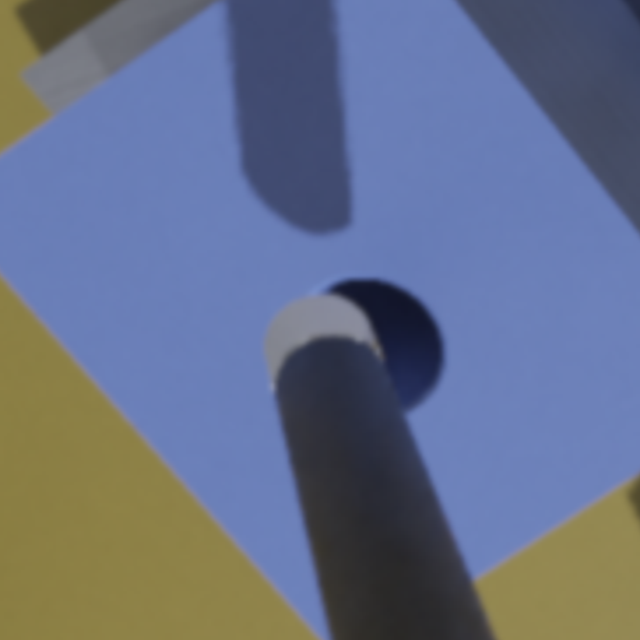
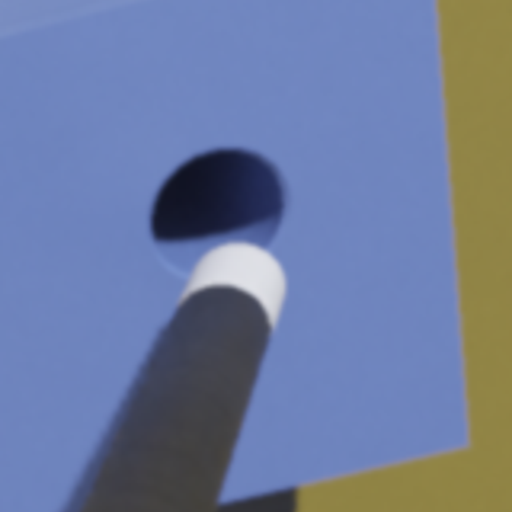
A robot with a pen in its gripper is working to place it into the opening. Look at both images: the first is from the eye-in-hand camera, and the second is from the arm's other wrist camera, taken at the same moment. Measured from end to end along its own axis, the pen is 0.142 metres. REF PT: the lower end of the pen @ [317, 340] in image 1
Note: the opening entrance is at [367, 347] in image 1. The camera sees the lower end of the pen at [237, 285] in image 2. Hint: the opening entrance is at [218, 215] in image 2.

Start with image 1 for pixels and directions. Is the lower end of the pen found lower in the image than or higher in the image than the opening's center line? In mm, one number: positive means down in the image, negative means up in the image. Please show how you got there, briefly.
Leading end at [317, 340], opening at [367, 347]
Gap along the axis ≈ 8.1 mm
Pushed straight in, it lands at [352, 303]
Its miss has a component of 44.0 px up in the image
Scale that way ≈ 11.12 px/mm
Offset = 44.0 / 11.12 = 4.0 mm
So: -4.0
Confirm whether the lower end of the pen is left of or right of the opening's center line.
left
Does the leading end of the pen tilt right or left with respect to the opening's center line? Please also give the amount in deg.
24° left
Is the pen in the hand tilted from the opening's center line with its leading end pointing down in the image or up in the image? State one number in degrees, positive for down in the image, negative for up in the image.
6
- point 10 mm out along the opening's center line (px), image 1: [325, 394]
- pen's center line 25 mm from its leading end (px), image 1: [344, 427]
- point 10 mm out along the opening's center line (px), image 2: [257, 249]
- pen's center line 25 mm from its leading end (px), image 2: [206, 366]
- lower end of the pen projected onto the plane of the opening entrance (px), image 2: [207, 256]
